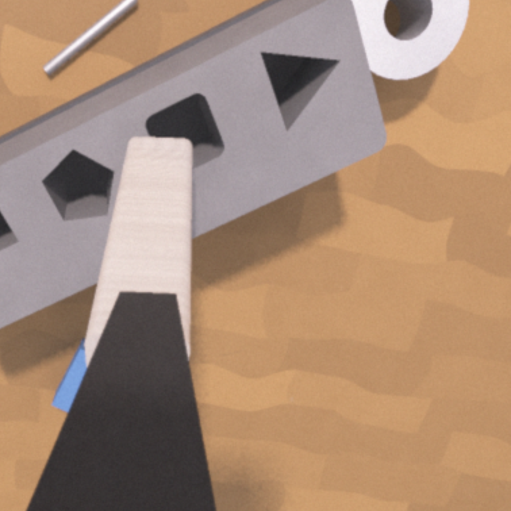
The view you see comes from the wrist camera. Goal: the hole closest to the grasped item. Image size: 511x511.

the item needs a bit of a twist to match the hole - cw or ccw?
ccw

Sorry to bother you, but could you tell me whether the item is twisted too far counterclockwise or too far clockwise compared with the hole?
Clockwise

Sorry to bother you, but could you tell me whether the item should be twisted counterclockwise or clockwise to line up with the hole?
Counterclockwise

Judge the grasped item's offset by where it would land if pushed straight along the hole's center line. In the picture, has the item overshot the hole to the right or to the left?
It has overshot to the left.

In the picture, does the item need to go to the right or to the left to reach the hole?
It needs to go to the right.

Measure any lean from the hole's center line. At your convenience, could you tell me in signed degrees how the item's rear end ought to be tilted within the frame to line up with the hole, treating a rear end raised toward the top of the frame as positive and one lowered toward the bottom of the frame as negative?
+11°

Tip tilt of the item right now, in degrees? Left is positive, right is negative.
-7°

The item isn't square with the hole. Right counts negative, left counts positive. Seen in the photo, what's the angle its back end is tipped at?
7°

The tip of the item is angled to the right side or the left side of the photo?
It is angled to the right side.

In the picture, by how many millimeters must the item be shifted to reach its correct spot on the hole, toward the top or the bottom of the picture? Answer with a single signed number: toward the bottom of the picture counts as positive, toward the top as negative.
-9.0 mm

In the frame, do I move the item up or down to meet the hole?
up
